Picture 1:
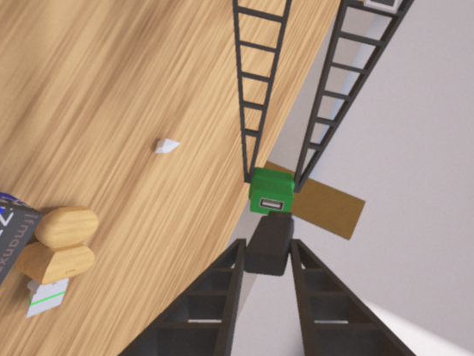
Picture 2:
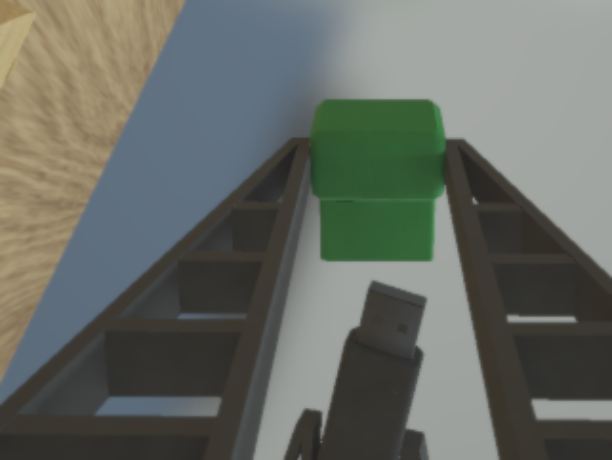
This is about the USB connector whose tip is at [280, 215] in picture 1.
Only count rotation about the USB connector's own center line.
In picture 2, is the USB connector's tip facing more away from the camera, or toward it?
toward
